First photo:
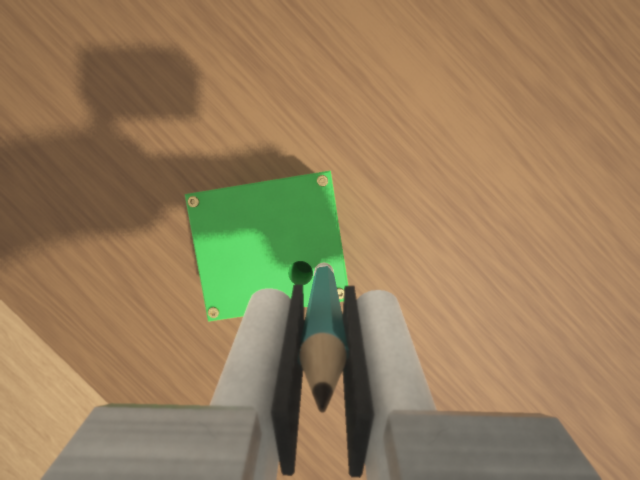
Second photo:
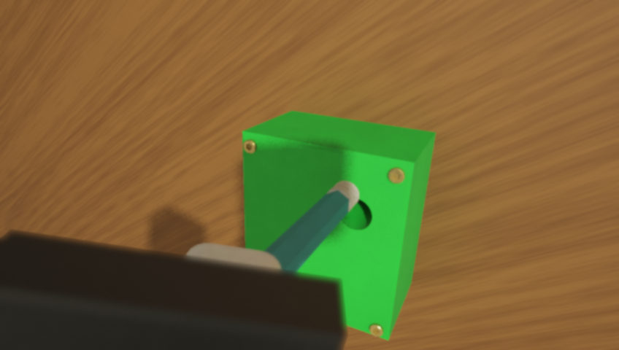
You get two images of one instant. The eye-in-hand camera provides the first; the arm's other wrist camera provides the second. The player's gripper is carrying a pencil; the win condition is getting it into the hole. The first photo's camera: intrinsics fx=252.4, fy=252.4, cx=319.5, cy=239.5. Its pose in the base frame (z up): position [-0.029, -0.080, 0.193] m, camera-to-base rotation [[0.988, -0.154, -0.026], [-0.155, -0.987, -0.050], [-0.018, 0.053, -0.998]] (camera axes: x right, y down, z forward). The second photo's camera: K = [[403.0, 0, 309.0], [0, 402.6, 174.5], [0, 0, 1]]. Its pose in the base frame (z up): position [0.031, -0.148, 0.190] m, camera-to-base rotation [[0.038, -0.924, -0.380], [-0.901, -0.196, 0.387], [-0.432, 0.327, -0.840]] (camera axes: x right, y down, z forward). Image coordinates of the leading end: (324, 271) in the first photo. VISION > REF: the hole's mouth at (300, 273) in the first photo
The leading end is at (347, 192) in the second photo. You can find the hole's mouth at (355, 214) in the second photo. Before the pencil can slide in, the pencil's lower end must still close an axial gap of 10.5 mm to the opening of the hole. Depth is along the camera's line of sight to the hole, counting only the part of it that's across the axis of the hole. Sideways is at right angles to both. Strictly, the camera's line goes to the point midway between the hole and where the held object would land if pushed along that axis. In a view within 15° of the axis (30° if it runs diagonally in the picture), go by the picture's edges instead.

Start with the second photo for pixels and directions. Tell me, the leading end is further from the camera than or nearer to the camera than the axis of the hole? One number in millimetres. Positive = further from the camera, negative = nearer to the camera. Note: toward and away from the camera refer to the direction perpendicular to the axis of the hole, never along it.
-11.3
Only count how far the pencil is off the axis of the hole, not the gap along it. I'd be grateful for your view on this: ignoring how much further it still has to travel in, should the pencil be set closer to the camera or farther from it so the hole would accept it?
farther
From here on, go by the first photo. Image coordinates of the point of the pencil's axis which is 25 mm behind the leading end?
(323, 282)
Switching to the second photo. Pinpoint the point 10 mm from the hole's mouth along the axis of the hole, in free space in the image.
(346, 224)
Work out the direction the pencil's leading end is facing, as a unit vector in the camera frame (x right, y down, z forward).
[0.43, -0.33, 0.84]
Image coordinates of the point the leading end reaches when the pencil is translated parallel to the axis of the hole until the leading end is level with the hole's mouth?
(356, 183)
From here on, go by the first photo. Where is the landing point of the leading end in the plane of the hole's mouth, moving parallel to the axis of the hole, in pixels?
(324, 268)
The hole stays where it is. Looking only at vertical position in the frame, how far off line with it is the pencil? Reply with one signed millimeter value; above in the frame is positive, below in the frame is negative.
+2.8 mm
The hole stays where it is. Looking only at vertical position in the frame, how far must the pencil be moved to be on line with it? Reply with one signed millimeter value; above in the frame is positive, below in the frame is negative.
-2.8 mm
